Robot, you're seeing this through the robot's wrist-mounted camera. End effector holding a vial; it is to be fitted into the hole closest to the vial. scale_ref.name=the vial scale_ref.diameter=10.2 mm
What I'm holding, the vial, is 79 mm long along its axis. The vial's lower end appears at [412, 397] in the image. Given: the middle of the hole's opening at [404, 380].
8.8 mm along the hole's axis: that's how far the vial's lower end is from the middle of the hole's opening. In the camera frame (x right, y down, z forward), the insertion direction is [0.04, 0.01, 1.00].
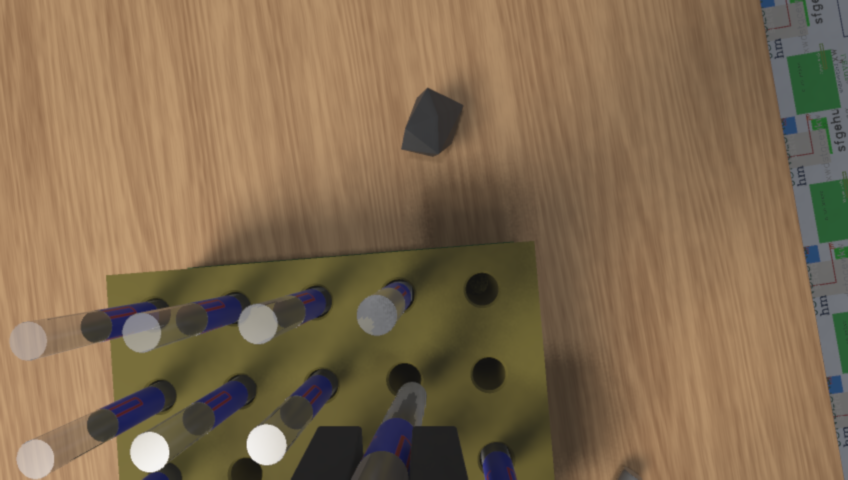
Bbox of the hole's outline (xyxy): [388, 363, 421, 396]
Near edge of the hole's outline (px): [409, 364]
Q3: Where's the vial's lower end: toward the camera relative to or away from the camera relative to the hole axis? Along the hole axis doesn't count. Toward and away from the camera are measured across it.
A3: Away
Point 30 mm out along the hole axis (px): [393, 414]
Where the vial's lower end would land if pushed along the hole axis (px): [414, 388]
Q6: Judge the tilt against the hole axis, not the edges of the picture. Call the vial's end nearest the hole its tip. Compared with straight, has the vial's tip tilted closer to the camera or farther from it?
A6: Farther from the camera.
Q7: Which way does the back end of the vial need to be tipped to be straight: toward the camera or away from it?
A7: The back end needs to be tipped away from the camera.
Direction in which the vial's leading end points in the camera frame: [0.05, 0.12, 0.99]
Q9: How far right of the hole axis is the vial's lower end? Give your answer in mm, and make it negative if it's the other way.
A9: 4.2
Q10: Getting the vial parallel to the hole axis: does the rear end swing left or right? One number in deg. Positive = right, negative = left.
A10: 2
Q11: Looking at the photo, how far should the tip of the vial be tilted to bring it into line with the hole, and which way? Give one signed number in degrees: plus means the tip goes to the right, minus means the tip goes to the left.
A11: -2°
